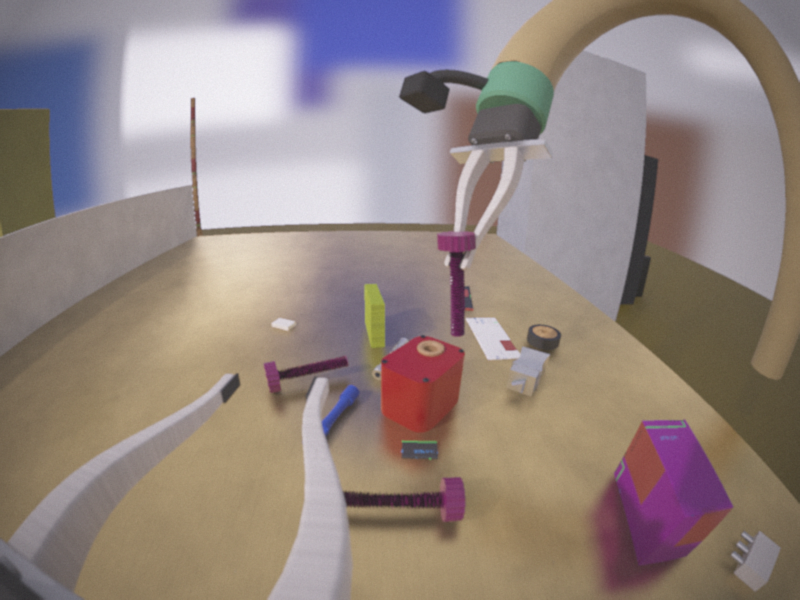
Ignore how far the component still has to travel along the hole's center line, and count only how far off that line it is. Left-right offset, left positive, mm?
-20.9 mm
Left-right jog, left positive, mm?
20.9 mm
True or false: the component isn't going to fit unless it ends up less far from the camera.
False
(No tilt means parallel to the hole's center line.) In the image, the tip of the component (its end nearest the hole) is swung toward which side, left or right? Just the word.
right
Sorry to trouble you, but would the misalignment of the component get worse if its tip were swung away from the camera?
No
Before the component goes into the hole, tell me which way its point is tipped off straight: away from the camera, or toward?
Toward
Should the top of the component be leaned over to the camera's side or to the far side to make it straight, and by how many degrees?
To the camera's side, 4 degrees.
